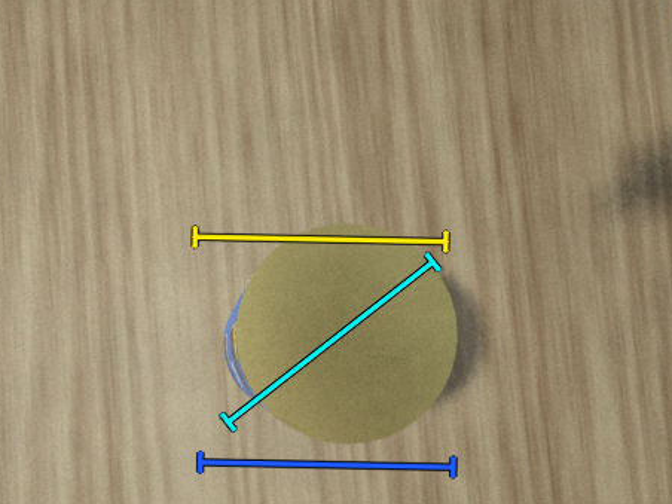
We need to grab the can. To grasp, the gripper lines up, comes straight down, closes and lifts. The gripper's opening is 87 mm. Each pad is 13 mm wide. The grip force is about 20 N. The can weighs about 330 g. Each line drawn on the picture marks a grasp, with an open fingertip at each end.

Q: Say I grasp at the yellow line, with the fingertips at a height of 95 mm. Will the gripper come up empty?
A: Yes
